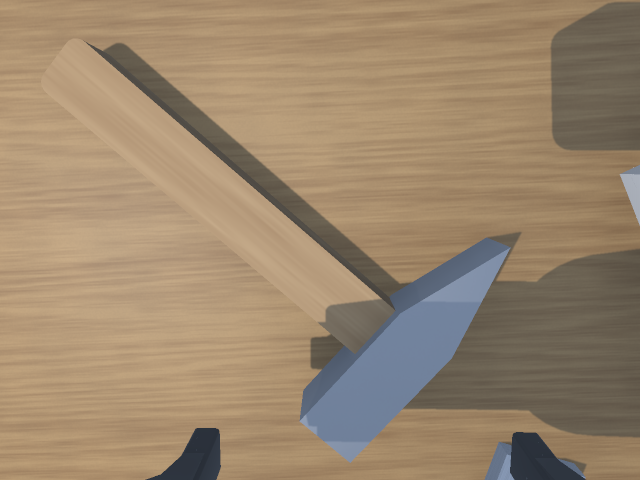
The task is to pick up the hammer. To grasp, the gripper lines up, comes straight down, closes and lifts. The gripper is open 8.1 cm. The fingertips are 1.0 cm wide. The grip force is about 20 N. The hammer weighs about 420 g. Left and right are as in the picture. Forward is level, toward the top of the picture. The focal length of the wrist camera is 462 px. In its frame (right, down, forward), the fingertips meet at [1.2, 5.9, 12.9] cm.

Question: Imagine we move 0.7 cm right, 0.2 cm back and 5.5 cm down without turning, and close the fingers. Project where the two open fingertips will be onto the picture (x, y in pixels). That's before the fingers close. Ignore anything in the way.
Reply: [269, 371] and [472, 373]

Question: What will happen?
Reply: It's held firmly, and lifts cleanly.

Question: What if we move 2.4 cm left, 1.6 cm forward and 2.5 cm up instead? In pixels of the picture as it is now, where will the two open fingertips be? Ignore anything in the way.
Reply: [86, 446] and [450, 451]

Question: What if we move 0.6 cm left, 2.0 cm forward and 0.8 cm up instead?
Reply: [186, 395] and [502, 398]
